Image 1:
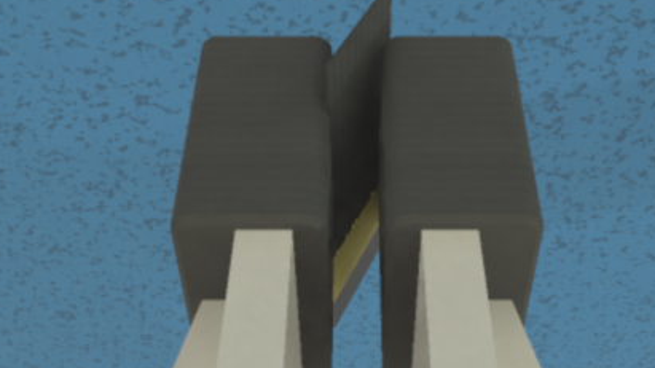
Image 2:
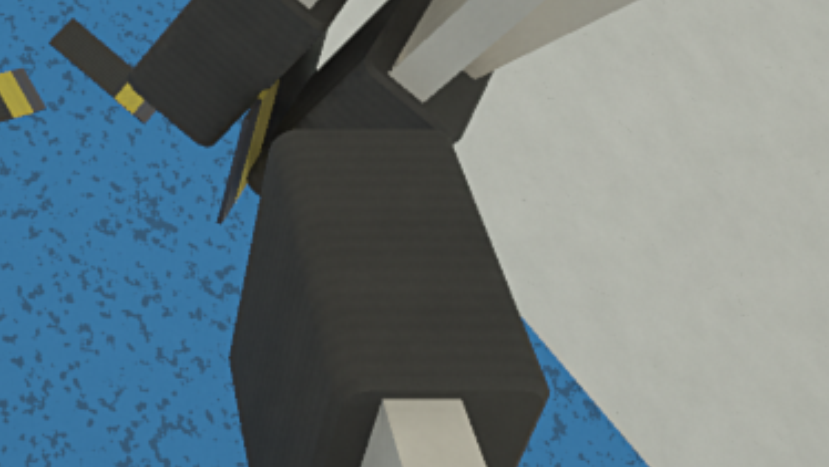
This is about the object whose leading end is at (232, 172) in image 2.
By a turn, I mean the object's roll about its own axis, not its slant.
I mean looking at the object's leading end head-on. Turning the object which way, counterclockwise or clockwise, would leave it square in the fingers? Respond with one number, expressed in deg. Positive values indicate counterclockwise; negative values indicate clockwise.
-24
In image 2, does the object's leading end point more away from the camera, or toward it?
toward
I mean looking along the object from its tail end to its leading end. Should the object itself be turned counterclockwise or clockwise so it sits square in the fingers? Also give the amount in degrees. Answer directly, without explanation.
counterclockwise, 24°
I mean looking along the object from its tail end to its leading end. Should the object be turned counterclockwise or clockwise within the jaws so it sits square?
counterclockwise
